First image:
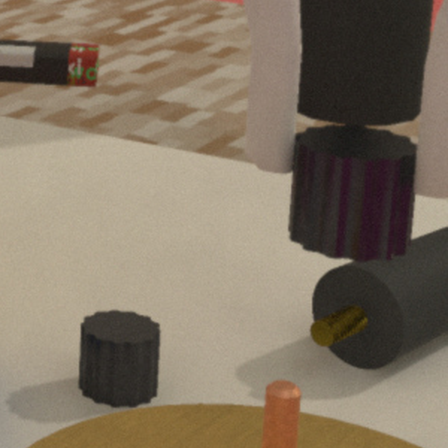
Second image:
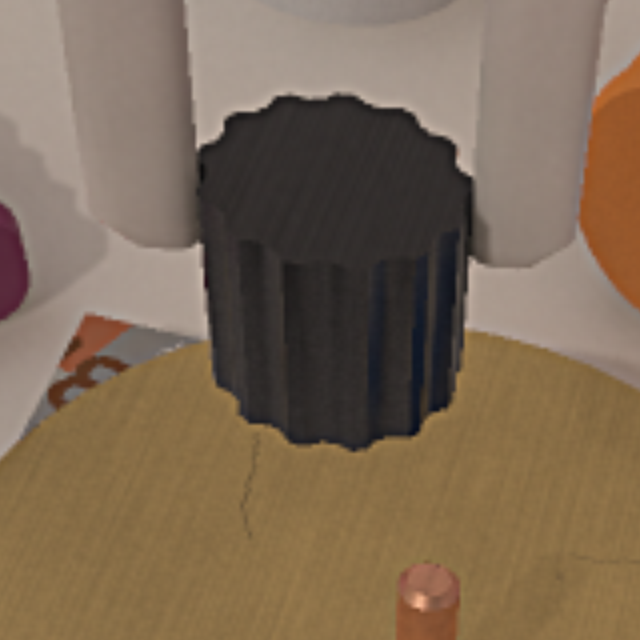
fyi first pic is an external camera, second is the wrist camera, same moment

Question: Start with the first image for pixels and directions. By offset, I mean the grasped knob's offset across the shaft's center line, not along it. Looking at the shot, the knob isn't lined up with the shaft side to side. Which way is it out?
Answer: Right
